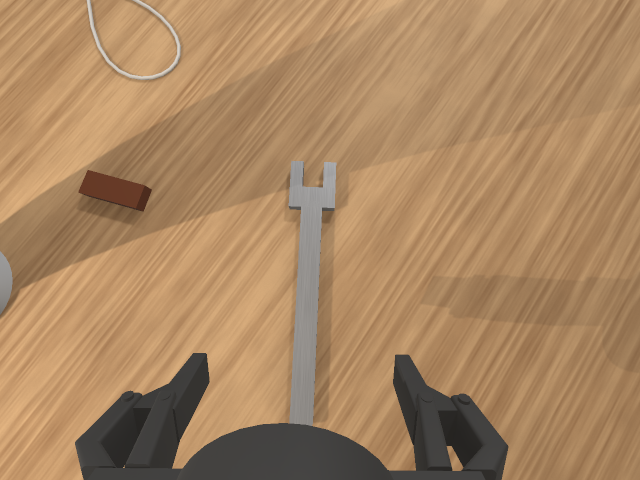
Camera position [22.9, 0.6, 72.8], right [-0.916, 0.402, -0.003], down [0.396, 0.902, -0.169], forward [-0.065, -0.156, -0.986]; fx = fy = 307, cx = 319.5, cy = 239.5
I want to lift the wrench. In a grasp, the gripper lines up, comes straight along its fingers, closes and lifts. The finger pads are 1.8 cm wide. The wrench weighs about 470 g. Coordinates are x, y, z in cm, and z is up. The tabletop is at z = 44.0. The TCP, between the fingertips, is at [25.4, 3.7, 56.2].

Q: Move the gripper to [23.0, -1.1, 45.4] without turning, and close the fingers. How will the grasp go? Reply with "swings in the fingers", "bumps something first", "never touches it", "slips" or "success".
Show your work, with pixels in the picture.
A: Open fingertips: [258, 275] and [365, 276]
Their height above the table: 1.4 cm
Way in: clear.
The fingers overlap it by 0.2 cm from their tips.
Width at the pads: 1.9 cm
Once gripped, the pads press on it head-on.
Weight: about 470 g
Center of mass: [308, 273]
The pads can hold that.
Answer: success
